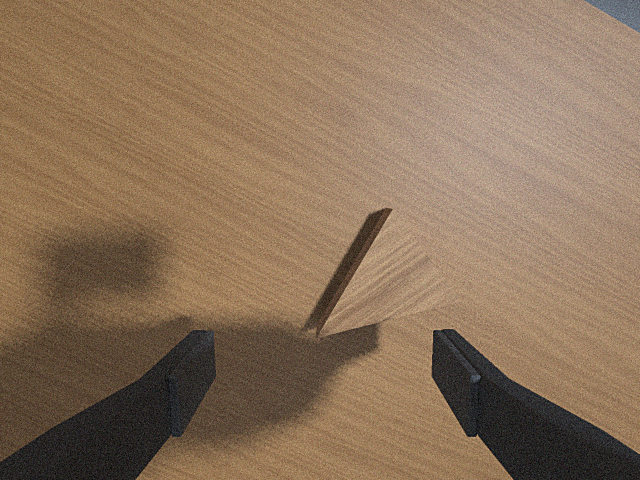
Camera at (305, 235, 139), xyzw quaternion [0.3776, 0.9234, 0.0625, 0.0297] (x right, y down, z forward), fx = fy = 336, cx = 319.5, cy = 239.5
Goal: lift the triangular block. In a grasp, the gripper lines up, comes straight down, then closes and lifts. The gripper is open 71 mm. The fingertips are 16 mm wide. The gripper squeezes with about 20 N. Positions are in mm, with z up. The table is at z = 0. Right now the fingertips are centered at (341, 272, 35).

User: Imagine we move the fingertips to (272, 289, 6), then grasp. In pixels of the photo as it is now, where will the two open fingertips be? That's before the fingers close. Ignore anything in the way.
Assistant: (385, 233) and (565, 233)

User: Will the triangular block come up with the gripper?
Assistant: No.

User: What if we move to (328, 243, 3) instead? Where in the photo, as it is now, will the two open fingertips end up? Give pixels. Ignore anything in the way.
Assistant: (208, 247) and (381, 247)

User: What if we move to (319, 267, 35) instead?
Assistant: (249, 296) and (471, 295)

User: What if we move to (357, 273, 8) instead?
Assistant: (210, 349) and (383, 349)

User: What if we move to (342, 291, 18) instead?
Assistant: (262, 366) and (448, 365)
